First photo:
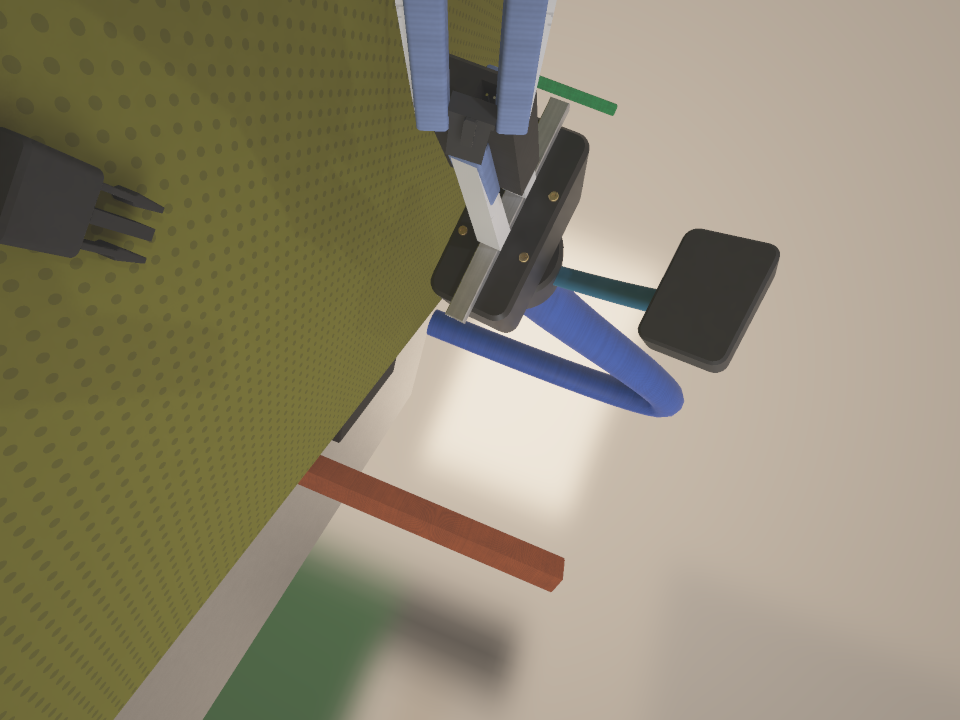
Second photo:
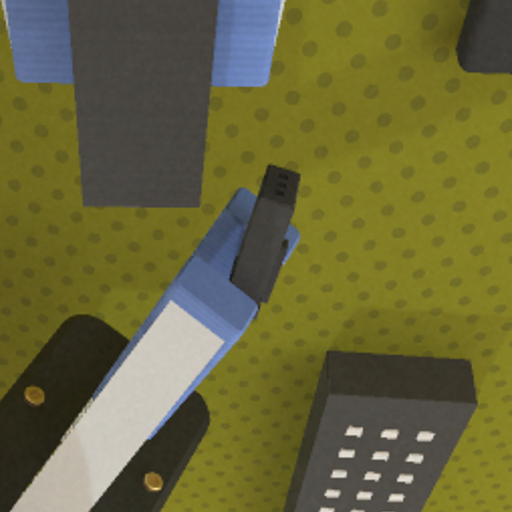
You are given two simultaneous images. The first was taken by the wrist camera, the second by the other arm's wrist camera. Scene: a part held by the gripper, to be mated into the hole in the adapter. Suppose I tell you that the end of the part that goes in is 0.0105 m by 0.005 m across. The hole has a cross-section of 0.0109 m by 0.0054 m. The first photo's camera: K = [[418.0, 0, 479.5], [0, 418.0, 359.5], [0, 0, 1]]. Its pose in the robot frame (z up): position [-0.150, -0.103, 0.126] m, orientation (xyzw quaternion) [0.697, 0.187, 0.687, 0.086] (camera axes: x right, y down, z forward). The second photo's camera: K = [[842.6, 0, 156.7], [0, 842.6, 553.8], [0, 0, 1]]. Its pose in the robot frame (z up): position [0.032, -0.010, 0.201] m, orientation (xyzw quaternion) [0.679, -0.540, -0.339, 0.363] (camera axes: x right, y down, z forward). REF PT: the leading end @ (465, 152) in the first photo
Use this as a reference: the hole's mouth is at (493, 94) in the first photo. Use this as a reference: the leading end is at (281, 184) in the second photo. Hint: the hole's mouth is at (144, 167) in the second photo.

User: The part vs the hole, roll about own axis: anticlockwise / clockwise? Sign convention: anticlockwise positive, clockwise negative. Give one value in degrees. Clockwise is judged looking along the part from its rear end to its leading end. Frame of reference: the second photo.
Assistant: +13

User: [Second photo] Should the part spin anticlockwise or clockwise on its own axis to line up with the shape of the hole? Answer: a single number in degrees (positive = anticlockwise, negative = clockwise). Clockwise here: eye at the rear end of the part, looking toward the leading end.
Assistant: -13

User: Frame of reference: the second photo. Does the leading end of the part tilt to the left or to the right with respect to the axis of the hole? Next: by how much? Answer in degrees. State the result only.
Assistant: Right, 10 degrees

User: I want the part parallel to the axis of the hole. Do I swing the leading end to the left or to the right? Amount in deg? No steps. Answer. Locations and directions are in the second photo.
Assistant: Left, 10 degrees

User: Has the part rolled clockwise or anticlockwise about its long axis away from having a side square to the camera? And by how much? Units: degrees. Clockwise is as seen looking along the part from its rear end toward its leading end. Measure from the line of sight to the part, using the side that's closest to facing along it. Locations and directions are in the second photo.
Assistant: Clockwise, 4 degrees

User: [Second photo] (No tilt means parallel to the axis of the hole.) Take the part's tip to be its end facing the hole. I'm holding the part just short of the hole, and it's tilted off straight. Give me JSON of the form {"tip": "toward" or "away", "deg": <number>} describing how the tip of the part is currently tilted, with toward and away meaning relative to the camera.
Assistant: {"tip": "away", "deg": 16}

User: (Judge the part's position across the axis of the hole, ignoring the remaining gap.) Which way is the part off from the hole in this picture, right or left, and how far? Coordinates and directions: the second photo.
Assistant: Right, 19.2 mm

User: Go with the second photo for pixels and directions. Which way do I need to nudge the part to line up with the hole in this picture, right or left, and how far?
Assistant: Left, 19.2 mm

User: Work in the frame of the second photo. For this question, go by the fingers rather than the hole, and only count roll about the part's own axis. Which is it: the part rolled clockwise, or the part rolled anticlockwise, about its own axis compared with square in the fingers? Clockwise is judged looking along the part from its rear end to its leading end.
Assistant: Clockwise
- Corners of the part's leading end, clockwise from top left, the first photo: (449, 138), (485, 150), (481, 165), (445, 154)
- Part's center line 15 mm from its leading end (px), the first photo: (472, 116)
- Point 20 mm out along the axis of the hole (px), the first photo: (483, 38)
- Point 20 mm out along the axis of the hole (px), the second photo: (143, 270)
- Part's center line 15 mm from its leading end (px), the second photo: (249, 276)
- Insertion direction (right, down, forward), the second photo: [0.02, -0.39, -0.92]
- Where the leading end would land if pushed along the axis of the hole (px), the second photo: (283, 174)
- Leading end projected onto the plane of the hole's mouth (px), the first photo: (466, 155)

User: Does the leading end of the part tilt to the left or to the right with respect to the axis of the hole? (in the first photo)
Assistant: Left

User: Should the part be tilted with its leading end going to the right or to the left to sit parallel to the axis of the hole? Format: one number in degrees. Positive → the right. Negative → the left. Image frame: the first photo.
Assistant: +18

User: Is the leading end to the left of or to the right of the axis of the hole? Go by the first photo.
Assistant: Left

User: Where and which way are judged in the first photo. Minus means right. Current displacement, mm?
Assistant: 12.0 mm

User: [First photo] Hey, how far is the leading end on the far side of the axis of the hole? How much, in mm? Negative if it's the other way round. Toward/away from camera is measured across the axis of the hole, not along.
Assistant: -15.0

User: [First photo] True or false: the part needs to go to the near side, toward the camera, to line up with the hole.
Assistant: False
